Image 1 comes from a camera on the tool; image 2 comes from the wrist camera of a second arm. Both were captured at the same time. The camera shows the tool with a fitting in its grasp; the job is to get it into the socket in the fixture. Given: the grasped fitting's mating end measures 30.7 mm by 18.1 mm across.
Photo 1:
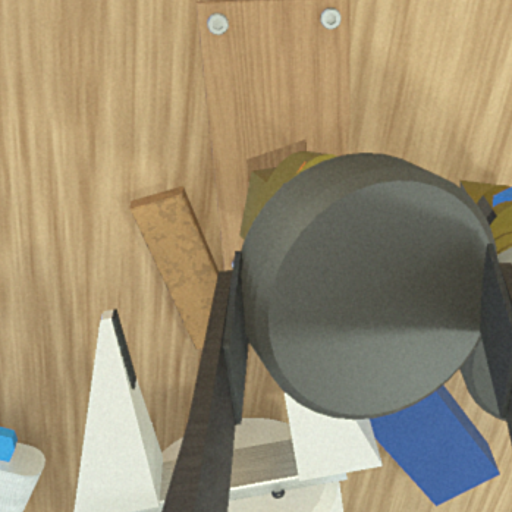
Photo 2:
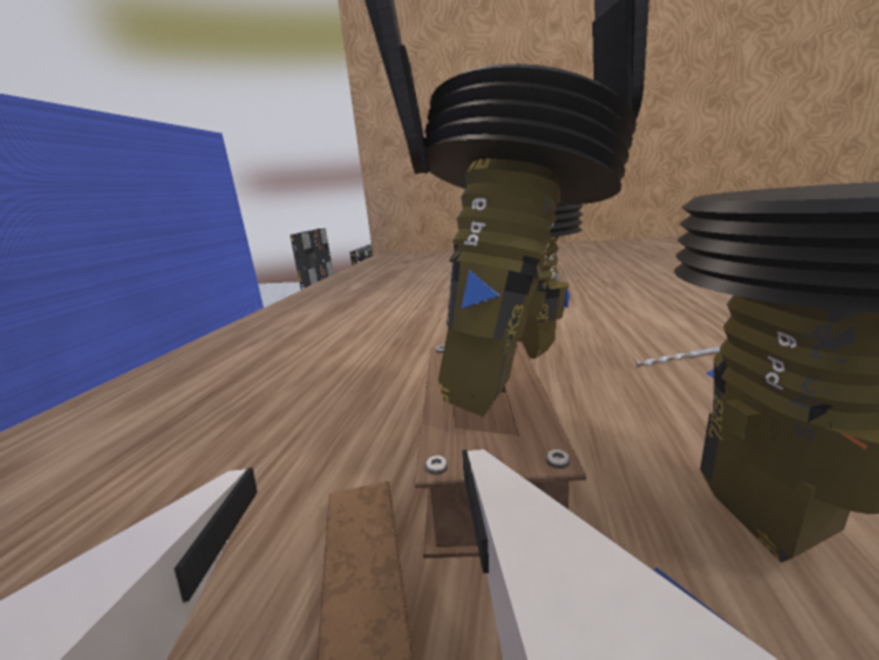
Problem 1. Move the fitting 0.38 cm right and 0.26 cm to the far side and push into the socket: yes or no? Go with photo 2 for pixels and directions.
No. Swing the fitting's back end 15 degrees left and 13 degrees to the near side, pivoting on its tip. Roll it 17 degrees counterclockwise, as seen from its back end. Then make that move, and slide it straight in.

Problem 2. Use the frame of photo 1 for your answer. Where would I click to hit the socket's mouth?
x=278, y=186

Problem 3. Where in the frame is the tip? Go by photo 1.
x=267, y=201

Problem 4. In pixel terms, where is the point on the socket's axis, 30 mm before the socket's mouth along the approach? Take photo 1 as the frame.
x=285, y=236

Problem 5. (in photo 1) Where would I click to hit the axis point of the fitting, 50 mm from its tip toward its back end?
x=325, y=251

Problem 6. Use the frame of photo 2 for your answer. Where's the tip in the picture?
x=470, y=401

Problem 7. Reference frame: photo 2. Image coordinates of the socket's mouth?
x=482, y=409

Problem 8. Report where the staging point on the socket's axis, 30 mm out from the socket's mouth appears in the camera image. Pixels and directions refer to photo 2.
x=477, y=321

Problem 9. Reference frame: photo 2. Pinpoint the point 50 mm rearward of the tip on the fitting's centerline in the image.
x=503, y=242

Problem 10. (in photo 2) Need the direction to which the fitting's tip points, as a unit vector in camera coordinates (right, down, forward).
[-0.19, 0.97, 0.13]

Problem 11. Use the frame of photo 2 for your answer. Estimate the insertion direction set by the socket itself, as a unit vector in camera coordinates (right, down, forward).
[0.08, 0.94, 0.33]

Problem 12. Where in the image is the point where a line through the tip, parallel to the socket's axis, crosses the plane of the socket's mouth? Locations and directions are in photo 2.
x=470, y=413

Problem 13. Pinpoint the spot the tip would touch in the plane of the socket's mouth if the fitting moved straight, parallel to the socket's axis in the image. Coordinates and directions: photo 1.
x=266, y=194
